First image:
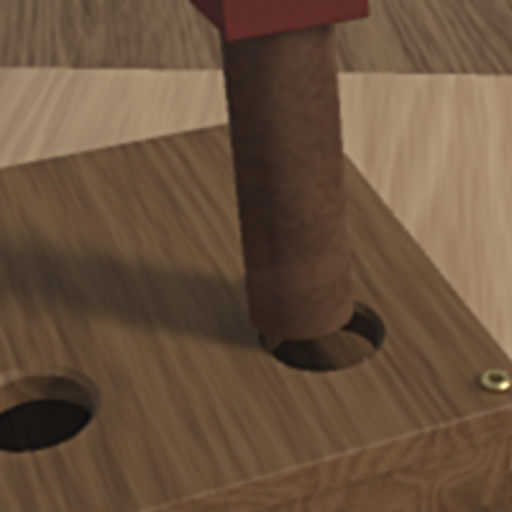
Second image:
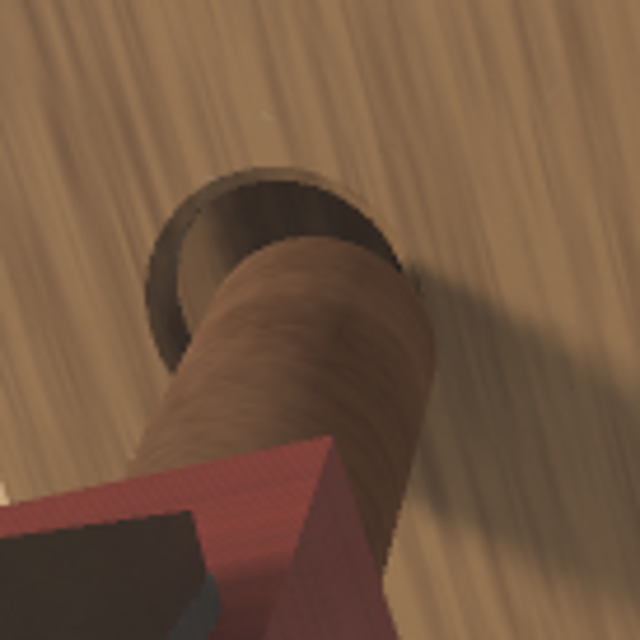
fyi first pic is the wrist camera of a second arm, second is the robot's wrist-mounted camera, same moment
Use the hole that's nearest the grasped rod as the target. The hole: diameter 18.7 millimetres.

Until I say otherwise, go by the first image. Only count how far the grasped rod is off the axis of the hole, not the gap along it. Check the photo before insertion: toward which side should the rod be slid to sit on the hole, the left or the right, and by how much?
The right, 3 mm

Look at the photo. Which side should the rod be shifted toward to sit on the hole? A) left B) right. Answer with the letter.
B

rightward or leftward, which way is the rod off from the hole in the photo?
leftward

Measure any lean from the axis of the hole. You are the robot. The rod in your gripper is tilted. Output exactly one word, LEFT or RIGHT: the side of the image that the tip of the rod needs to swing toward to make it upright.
LEFT

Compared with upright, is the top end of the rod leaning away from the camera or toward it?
away

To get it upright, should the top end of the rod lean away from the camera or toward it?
toward

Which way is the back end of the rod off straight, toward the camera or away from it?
Away from the camera, by 6°.

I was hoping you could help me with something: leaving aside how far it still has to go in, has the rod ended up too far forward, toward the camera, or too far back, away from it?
back
